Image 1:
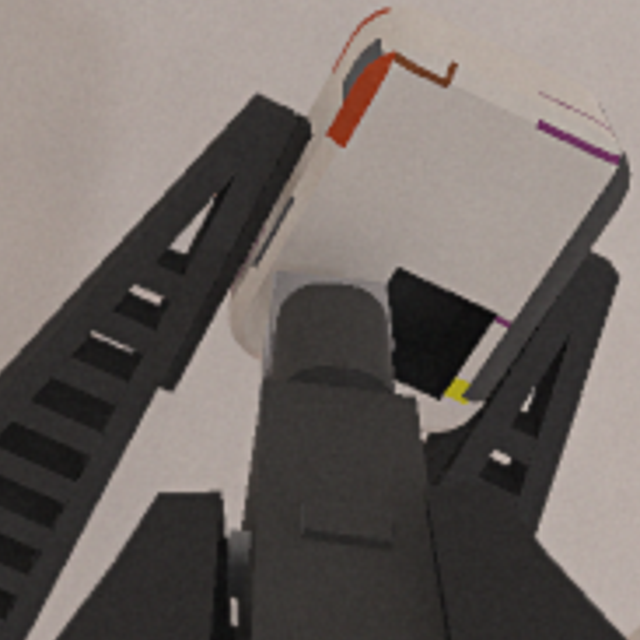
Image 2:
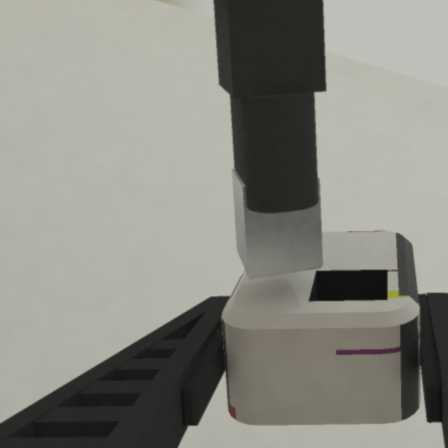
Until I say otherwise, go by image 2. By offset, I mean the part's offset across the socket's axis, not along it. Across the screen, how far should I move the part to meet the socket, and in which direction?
10.4 mm to the right
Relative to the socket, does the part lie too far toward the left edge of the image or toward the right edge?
It lies too far toward the left edge.
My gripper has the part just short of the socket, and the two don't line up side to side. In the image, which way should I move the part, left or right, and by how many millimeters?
Right, 10.4 mm
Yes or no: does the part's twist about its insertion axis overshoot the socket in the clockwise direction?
No
